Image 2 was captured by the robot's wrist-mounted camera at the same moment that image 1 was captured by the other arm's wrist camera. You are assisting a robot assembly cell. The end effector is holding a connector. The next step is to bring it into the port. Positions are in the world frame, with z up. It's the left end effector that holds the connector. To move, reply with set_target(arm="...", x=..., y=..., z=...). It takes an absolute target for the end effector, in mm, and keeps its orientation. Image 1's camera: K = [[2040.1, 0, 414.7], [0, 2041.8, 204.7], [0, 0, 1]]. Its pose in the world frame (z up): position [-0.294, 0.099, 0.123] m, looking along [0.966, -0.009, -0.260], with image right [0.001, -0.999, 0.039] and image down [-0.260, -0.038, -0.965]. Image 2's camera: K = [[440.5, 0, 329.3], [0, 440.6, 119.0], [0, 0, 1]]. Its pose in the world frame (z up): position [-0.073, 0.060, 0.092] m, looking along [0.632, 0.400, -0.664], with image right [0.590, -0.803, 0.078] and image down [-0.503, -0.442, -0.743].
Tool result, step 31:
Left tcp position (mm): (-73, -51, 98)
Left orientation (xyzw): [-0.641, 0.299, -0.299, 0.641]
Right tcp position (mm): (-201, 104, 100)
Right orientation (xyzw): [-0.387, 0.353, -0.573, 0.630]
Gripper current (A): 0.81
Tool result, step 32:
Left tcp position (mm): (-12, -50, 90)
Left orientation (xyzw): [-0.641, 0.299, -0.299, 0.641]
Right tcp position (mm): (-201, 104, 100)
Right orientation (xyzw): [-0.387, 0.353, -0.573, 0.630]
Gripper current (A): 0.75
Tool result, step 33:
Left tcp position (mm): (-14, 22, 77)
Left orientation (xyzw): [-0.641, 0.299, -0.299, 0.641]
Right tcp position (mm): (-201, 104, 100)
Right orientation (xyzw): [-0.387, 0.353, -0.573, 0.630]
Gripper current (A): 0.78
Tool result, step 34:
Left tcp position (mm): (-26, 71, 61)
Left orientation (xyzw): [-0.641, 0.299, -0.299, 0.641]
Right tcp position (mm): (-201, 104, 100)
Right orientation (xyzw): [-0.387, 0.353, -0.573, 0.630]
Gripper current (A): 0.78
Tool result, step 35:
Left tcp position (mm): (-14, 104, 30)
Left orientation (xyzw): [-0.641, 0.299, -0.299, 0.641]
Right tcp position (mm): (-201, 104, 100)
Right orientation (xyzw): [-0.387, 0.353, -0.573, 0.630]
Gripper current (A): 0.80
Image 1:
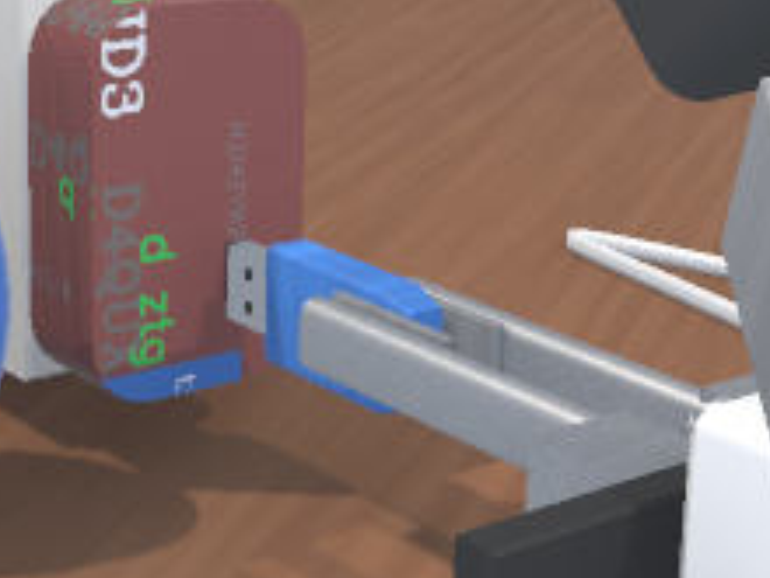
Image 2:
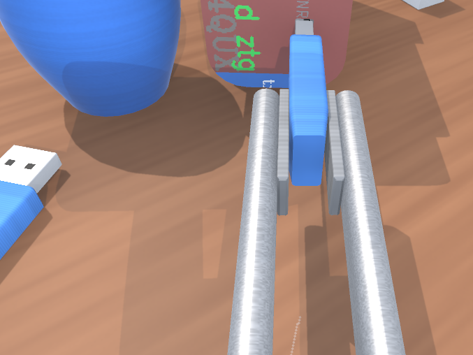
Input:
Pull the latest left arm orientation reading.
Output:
[-0.641, 0.299, -0.299, 0.641]
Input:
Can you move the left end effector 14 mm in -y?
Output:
set_target(arm="left", x=-14, y=90, z=30)
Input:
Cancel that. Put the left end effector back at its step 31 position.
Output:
set_target(arm="left", x=-73, y=-51, z=98)
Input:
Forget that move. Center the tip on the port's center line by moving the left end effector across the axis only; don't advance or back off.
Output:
set_target(arm="left", x=-14, y=104, z=30)
